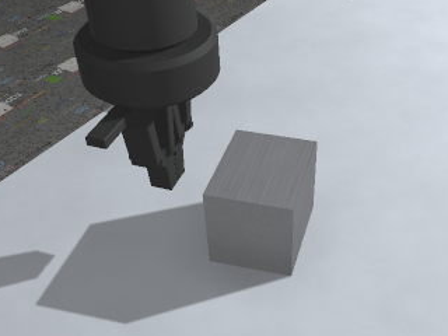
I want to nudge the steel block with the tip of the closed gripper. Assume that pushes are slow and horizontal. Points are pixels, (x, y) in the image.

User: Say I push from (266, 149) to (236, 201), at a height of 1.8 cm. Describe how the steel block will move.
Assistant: It slides, and turns counterclockwise by about 40° (seen from above).
